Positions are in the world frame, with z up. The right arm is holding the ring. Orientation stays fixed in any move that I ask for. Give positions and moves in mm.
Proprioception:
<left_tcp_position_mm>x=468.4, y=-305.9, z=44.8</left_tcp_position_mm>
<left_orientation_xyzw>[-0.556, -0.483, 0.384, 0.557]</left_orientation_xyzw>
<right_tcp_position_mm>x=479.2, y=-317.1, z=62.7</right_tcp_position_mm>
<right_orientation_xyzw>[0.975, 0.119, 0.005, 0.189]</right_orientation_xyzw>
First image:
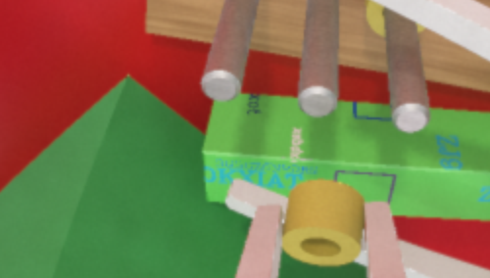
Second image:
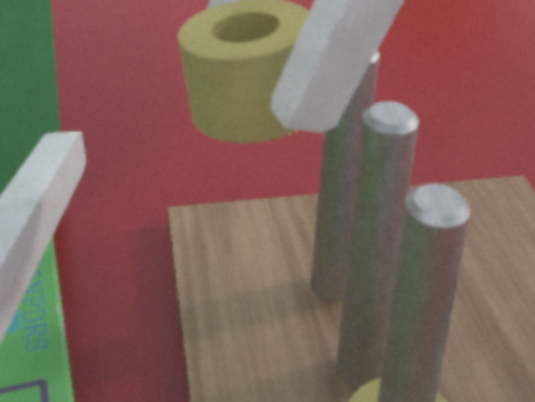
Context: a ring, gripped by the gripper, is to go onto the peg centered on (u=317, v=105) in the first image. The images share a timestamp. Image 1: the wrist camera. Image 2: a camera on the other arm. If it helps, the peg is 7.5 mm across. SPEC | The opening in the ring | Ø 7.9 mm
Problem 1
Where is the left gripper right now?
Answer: x=468.4, y=-305.9, z=44.8
